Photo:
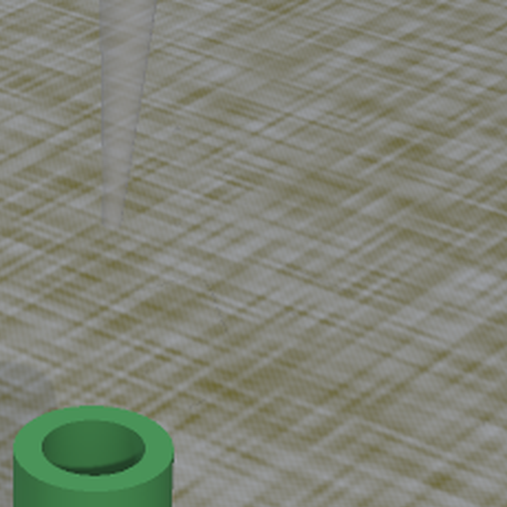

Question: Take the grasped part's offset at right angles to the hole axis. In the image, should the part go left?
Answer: Yes
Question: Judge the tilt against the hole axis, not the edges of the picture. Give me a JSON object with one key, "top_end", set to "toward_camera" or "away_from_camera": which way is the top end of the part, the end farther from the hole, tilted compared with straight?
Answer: {"top_end": "away_from_camera"}
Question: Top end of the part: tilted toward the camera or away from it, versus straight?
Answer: Away
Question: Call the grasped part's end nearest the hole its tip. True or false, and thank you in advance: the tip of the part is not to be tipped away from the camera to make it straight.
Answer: False
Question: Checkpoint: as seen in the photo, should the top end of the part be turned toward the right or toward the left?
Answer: left
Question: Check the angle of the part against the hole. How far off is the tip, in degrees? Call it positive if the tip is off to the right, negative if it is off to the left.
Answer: -2.6°
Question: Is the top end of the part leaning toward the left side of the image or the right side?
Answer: Right side
